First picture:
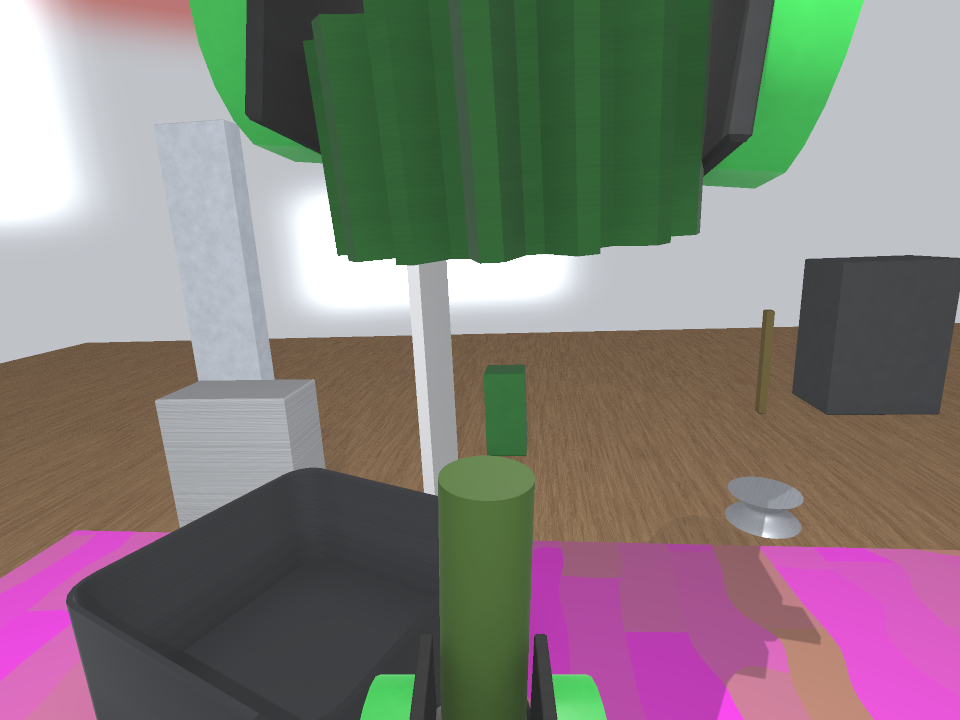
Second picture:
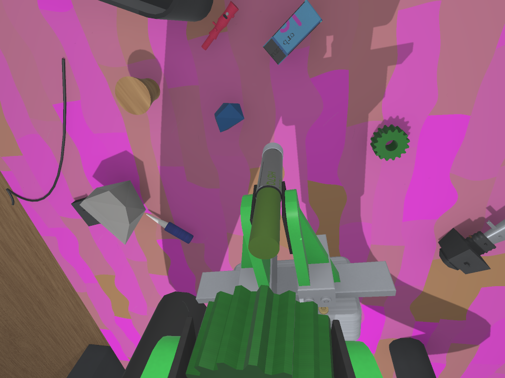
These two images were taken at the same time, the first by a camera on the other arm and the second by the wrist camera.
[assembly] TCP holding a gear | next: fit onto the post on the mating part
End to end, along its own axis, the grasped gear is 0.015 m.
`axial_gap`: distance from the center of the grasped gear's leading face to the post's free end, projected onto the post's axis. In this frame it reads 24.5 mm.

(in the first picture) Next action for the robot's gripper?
Tilt the gear's tail end 5° right and 5° farther from the camera, pivoting on its leading end. Move the gear 2.3 mm left and 2.0 mm farther from the camera. Then slide it straight on.
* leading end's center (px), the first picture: [514, 237]
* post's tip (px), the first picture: [486, 476]
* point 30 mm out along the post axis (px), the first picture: [490, 175]
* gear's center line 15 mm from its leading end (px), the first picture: [504, 47]
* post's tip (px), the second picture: [263, 248]
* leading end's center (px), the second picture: [267, 322]
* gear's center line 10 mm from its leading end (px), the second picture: [261, 367]
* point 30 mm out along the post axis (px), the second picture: [254, 340]
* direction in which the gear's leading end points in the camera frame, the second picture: [0.16, -0.58, 0.80]
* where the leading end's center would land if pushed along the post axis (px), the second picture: [271, 252]
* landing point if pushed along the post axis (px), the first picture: [508, 485]
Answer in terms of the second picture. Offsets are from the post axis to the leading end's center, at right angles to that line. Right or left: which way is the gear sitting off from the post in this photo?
right
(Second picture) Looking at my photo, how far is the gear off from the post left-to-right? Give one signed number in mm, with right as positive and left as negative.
+2.6 mm
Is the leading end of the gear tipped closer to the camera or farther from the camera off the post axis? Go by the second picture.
closer
